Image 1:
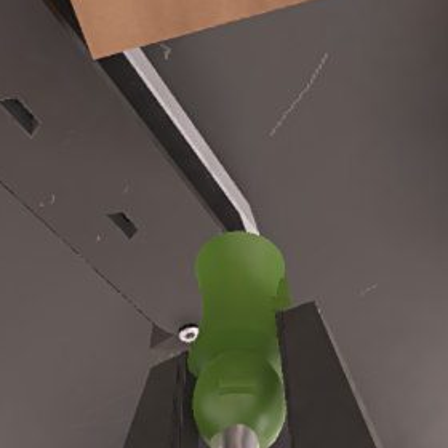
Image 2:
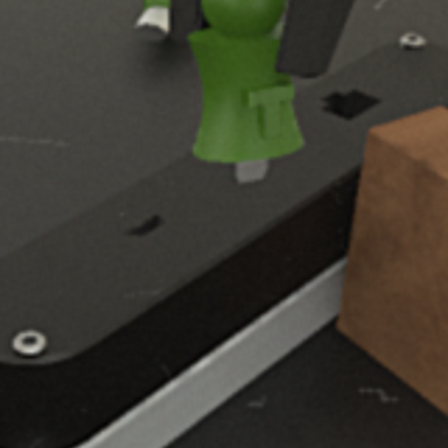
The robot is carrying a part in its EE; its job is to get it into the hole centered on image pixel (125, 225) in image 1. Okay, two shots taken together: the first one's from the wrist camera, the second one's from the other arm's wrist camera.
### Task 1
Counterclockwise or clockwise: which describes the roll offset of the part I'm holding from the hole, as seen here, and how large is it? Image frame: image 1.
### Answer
Clockwise, 23.7°.
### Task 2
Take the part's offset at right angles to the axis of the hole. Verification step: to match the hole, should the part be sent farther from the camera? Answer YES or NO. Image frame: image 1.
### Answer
YES
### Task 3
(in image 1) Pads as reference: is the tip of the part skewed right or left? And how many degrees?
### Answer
7.9° right
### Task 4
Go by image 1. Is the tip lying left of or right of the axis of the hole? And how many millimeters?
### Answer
19 mm right
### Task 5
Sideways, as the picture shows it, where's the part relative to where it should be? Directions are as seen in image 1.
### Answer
Too far right
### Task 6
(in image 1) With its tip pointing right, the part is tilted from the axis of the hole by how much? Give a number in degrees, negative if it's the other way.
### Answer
13.5
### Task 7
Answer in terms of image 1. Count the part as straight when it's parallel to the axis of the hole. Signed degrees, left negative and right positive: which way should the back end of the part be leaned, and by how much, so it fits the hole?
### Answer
+13.5°
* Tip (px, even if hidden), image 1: (240, 245)
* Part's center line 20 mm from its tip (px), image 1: (239, 352)
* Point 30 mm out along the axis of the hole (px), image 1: (141, 364)
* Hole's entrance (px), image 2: (147, 225)
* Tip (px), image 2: (248, 179)
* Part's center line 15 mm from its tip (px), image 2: (246, 80)
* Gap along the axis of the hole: 17 mm
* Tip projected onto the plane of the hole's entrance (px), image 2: (240, 273)
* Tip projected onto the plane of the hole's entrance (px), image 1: (218, 178)
